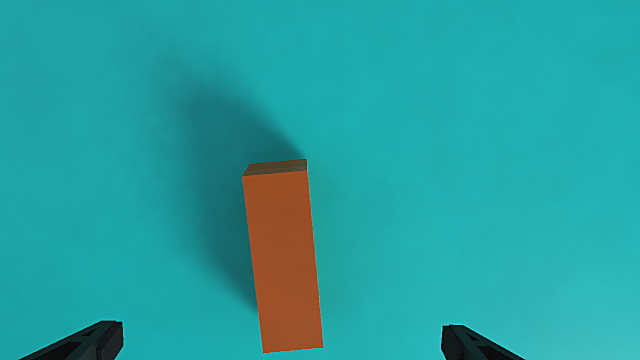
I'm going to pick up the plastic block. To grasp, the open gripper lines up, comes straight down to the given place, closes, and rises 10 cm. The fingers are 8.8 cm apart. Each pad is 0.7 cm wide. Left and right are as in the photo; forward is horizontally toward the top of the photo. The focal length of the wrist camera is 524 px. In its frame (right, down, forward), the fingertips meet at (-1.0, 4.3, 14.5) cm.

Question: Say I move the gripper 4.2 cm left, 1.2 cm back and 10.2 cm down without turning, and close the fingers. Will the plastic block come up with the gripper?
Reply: No
